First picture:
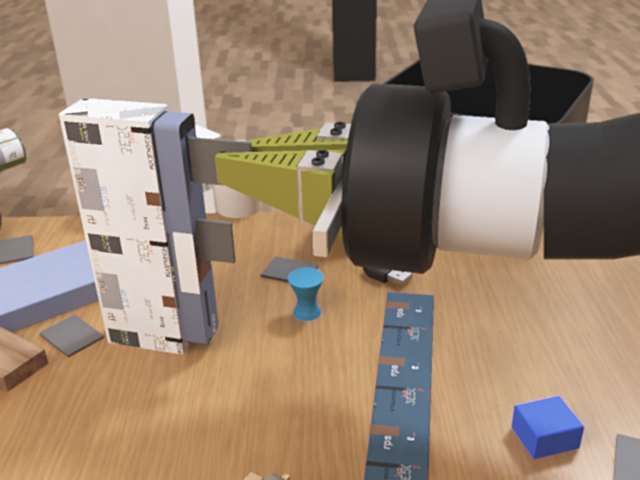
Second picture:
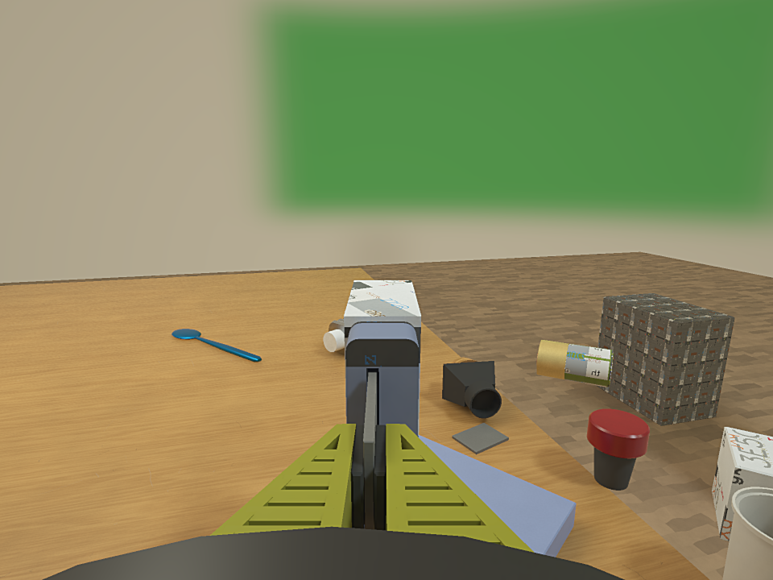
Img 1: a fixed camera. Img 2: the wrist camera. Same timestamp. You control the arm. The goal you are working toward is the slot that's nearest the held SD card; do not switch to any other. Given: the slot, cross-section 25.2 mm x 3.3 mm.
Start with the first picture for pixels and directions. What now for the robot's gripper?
It's lined up and straight, so push it straight in.
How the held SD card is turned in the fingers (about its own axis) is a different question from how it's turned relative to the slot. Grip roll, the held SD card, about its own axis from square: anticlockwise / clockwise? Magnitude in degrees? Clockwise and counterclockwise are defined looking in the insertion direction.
0 degrees
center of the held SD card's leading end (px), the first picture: (191,159)
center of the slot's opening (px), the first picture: (189,159)
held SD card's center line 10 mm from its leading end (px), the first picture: (210,161)
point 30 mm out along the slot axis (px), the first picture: (246,164)
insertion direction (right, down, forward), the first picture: [-0.97, -0.11, 0.22]
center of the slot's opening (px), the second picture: (372,411)
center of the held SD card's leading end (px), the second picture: (372,414)
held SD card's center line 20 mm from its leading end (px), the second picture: (370,459)
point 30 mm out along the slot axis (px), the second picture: (369,485)
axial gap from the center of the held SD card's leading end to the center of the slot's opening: 1.1 mm
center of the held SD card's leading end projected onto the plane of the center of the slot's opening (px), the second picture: (372,411)
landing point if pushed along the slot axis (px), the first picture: (189,159)
